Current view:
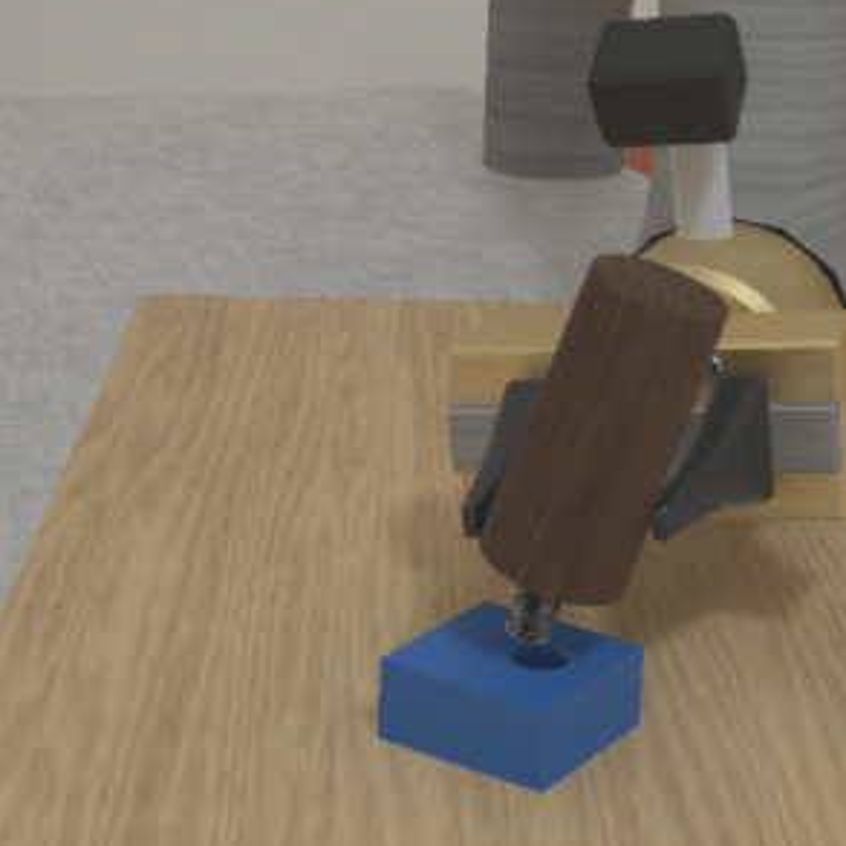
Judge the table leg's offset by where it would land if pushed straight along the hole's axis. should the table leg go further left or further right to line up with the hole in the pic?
further right
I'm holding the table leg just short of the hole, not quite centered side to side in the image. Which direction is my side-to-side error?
Leftward.
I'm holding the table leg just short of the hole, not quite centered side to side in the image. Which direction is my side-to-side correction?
Rightward.
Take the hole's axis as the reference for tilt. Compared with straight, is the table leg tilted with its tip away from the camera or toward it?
It's tilted with its tip away from the camera.
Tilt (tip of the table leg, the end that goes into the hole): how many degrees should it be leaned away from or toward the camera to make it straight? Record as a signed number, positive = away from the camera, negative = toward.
-5°
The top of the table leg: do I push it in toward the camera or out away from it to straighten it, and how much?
Out away from the camera, 5 degrees
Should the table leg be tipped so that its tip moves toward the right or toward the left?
Its tip should move toward the right.
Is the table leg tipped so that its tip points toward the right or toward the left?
Its tip points toward the left.
